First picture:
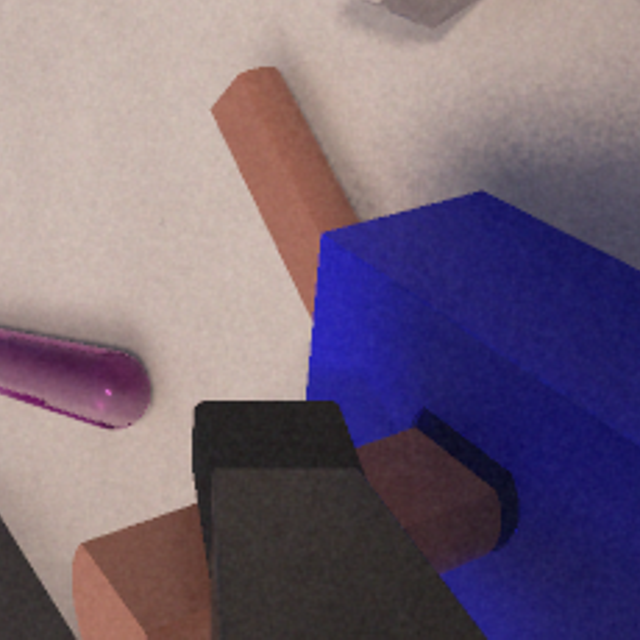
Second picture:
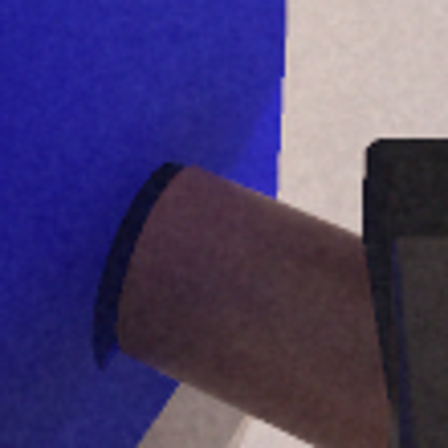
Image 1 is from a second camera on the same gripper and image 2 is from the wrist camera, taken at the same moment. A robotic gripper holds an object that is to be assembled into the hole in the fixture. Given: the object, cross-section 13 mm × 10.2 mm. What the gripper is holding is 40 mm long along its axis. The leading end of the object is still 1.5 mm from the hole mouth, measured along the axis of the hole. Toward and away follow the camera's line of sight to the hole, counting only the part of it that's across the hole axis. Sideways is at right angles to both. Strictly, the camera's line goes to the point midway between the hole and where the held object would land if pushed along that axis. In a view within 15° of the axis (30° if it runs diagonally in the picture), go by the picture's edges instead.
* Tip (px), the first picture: (448, 489)
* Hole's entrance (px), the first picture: (460, 475)
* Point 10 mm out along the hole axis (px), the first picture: (388, 506)
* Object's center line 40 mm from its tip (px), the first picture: (112, 620)
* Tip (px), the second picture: (163, 259)
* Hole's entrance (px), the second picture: (144, 265)
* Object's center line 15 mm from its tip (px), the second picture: (363, 350)
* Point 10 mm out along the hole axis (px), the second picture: (274, 319)
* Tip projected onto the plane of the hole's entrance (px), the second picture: (145, 252)
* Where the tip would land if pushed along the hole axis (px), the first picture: (459, 484)

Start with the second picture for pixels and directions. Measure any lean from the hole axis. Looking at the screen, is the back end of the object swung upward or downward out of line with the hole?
downward

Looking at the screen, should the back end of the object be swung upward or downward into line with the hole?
upward

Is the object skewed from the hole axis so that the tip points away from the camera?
No

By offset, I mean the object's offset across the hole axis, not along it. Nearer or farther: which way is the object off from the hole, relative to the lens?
Nearer

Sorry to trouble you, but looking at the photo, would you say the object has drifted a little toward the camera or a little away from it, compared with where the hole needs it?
toward
